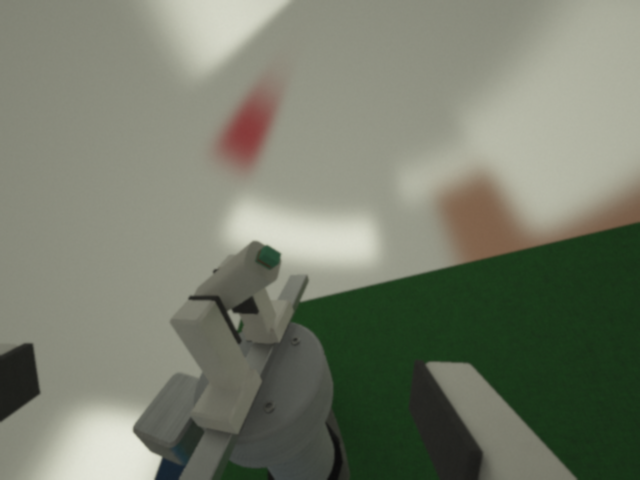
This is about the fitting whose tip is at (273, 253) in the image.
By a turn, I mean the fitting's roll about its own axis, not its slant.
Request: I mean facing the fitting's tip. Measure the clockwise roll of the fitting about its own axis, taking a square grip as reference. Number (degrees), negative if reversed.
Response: -17
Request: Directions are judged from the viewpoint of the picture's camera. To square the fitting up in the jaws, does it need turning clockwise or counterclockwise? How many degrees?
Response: 17° clockwise
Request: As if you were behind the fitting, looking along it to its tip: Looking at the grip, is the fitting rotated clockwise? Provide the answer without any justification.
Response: Yes
